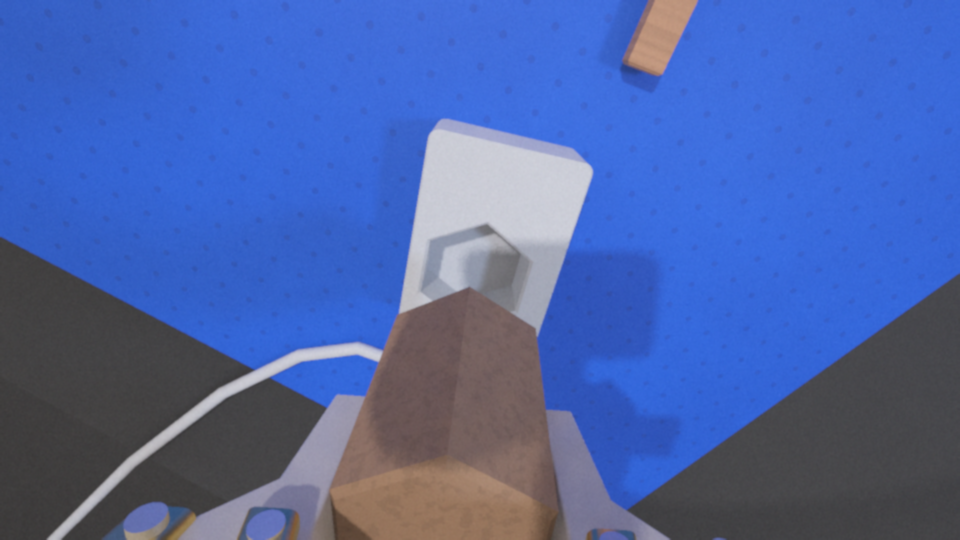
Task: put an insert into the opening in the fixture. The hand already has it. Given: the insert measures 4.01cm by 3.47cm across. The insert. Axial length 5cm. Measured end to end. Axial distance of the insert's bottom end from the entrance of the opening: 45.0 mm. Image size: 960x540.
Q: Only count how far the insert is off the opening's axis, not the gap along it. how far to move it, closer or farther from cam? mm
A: farther, 1.6 mm
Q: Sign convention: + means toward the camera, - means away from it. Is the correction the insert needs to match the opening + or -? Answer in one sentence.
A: The correction is -.
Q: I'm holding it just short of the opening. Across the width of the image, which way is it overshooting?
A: To the left.
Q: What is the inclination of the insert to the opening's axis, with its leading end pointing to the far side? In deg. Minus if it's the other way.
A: -1
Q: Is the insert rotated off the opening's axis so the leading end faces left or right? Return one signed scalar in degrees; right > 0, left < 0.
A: 2
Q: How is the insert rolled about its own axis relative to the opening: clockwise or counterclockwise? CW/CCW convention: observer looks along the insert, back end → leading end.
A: counterclockwise
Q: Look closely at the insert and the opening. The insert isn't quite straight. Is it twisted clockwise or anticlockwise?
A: anticlockwise
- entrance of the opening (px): x=474, y=278
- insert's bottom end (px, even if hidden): x=463, y=350
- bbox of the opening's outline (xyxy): [421, 227, 528, 323]
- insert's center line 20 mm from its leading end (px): x=457, y=406
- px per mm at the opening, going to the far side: 2.5
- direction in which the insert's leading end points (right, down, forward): [0.04, -0.46, 0.89]
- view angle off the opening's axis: 27 deg
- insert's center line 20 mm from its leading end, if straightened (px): x=460, y=405
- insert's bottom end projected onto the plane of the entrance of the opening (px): x=469, y=273
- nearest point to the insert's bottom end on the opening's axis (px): x=470, y=355
